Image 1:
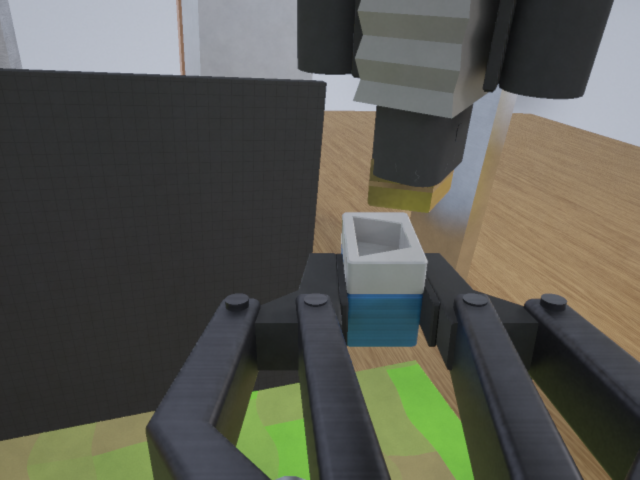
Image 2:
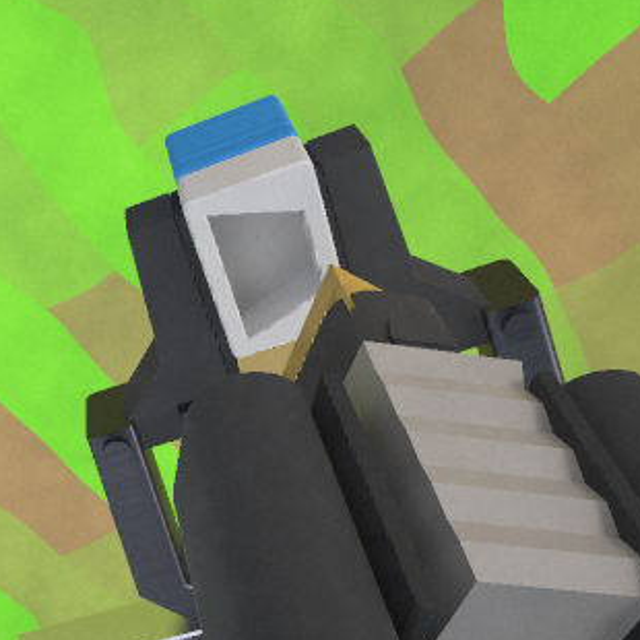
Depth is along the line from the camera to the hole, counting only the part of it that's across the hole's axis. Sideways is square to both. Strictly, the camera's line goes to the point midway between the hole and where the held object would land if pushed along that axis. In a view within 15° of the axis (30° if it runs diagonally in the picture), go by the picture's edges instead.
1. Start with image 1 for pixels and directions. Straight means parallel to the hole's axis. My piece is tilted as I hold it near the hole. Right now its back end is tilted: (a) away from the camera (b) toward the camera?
b

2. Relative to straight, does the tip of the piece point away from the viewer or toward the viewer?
away

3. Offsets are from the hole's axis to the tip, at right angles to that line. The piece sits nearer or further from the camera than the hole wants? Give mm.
Nearer, 4 mm.

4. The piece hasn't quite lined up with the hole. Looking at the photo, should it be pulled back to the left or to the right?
It should be pulled back to the left.

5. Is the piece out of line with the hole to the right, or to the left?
right

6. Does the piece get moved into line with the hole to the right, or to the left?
left

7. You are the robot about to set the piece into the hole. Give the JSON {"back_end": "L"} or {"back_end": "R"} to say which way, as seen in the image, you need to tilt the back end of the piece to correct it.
{"back_end": "L"}

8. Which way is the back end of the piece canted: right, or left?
It's canted right.

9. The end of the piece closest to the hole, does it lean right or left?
It leans left.

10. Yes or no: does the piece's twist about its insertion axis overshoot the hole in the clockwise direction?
Yes

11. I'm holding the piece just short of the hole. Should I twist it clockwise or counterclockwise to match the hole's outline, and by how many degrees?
Counterclockwise, 32.8 degrees.

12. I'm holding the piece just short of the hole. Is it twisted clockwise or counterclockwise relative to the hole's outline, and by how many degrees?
Clockwise, 32.8 degrees.
